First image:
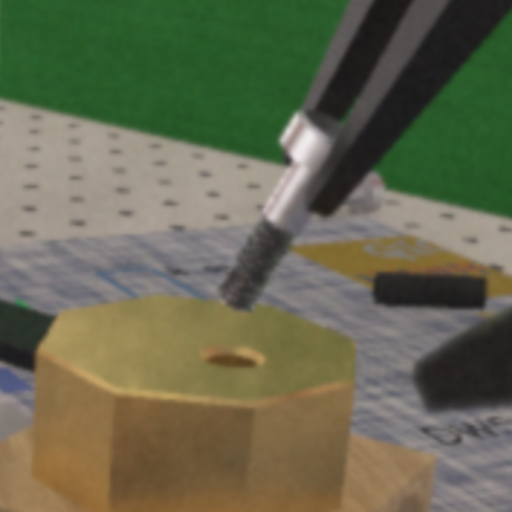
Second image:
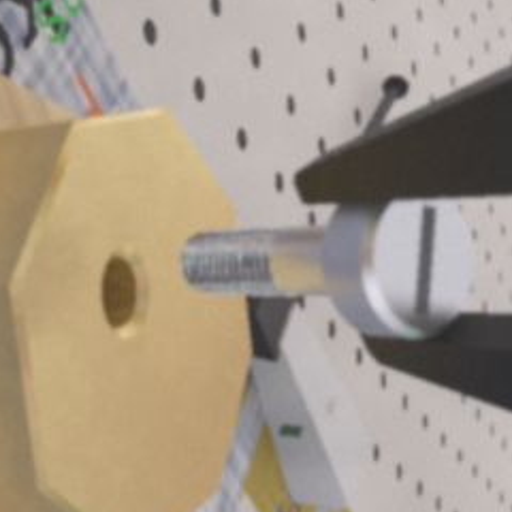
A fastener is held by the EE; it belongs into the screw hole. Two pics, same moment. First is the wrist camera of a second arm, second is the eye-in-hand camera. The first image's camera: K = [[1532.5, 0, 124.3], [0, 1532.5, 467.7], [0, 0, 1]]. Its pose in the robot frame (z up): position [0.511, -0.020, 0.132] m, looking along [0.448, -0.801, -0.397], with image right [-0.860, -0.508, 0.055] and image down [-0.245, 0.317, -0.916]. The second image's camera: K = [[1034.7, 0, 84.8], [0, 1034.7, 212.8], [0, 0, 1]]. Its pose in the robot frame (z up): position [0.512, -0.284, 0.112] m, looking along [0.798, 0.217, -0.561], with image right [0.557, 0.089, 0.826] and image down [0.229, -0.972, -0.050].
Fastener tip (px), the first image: (232, 301)
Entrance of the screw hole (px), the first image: (232, 356)
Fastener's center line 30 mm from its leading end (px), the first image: (320, 160)
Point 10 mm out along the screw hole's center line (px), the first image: (236, 304)
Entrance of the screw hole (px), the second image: (126, 292)
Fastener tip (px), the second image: (203, 261)
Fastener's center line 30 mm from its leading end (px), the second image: (381, 259)
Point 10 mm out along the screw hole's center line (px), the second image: (193, 291)
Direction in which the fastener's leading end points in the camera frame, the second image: [-0.50, 0.05, 0.87]
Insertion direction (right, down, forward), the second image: [-0.83, 0.05, 0.56]
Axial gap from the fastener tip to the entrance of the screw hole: 11.6 mm
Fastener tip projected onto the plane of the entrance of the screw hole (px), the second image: (124, 264)
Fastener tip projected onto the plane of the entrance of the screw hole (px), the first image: (227, 362)
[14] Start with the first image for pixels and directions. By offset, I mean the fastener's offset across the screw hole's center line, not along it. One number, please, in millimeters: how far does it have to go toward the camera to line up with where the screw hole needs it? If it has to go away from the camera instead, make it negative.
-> -3.6 mm
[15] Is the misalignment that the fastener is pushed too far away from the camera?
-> No
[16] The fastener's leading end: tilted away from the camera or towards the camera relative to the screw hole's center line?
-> Away
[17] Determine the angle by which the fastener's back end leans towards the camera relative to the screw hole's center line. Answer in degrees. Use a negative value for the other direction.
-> +6
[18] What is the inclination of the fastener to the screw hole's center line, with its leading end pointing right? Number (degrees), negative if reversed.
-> -25
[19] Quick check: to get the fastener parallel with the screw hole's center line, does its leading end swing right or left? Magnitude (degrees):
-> Right, 25°
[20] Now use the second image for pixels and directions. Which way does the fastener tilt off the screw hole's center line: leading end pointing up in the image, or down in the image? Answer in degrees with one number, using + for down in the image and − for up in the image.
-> -1
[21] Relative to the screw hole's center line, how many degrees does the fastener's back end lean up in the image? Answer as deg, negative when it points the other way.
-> -1
